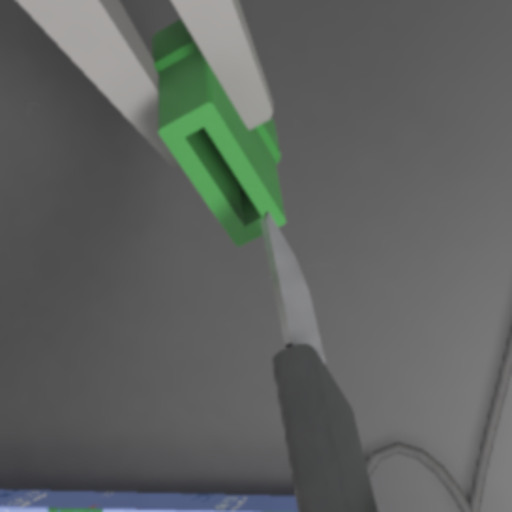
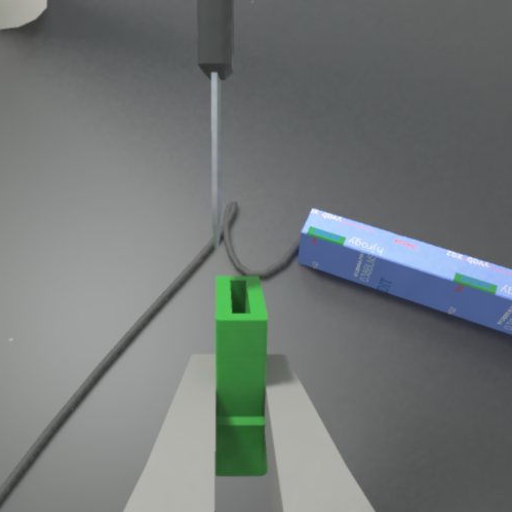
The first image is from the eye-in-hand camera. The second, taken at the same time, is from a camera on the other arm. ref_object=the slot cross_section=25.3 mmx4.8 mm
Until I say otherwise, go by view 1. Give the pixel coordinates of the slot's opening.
(224, 178)
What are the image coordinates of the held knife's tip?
(281, 235)
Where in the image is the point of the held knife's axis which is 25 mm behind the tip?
(297, 311)
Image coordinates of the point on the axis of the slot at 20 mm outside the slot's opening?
(229, 229)
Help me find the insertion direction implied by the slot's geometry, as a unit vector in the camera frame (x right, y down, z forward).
[-0.11, -0.69, 0.71]
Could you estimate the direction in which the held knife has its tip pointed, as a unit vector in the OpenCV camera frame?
[-0.15, -0.74, 0.66]
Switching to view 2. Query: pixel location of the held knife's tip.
(217, 244)
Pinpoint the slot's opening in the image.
(239, 295)
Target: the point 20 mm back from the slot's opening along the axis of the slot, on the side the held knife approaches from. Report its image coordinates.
(240, 223)
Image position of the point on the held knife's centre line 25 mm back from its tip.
(216, 154)
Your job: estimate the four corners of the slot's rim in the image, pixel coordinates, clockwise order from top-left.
(229, 280), (246, 280), (250, 313), (231, 313)
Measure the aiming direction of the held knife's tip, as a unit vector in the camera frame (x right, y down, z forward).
[0.00, 0.95, 0.30]
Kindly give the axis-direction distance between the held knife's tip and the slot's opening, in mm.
11.0
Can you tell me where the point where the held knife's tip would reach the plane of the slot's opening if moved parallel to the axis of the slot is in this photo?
(217, 280)
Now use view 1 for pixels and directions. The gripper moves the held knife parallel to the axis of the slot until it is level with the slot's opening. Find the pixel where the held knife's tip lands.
(276, 208)
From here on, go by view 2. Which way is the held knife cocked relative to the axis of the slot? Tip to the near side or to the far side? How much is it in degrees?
4 degrees to the near side
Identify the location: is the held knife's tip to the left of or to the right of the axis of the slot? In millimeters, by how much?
6.4 mm left
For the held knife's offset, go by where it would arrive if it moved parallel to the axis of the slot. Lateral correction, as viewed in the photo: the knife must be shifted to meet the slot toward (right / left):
Right
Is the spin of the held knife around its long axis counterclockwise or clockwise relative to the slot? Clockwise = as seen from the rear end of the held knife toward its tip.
clockwise
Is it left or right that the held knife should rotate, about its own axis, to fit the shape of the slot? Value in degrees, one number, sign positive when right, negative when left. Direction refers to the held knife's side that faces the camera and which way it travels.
3
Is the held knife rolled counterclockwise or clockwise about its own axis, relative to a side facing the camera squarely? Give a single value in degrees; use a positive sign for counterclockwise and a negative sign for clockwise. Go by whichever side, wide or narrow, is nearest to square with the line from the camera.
-3
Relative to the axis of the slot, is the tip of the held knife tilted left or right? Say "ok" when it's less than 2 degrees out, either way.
ok
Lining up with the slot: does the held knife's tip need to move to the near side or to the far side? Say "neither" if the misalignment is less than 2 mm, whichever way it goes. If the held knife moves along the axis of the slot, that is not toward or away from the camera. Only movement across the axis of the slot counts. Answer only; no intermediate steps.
near side
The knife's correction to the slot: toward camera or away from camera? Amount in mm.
Toward camera, 12.1 mm.
